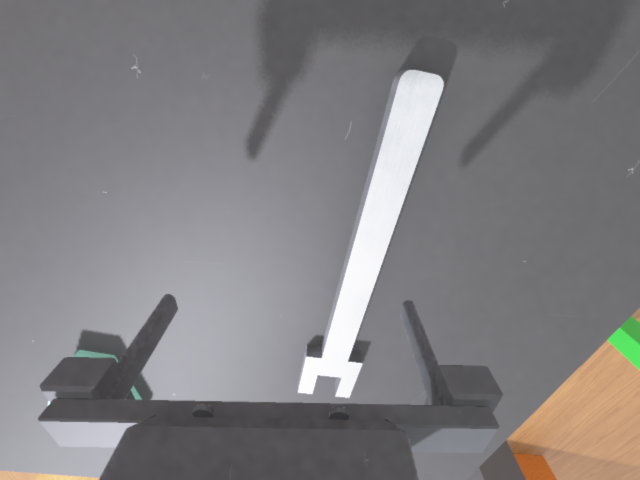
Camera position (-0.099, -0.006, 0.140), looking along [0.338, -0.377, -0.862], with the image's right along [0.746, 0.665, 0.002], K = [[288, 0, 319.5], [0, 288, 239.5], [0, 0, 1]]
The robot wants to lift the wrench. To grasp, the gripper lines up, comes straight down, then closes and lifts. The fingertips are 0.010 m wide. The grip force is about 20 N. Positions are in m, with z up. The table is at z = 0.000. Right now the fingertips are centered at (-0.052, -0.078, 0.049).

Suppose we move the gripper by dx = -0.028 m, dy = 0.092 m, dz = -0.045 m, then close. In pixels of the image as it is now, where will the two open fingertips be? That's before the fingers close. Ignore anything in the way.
(270, 60) and (503, 69)

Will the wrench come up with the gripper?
No

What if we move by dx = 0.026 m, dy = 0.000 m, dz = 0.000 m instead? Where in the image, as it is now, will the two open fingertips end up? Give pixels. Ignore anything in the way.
(229, 331) and (437, 336)

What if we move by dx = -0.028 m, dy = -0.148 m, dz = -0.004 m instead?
(15, 415) and (176, 418)

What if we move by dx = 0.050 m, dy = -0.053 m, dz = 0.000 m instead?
(213, 403) and (385, 406)

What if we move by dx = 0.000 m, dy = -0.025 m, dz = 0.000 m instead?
(150, 333) and (359, 338)
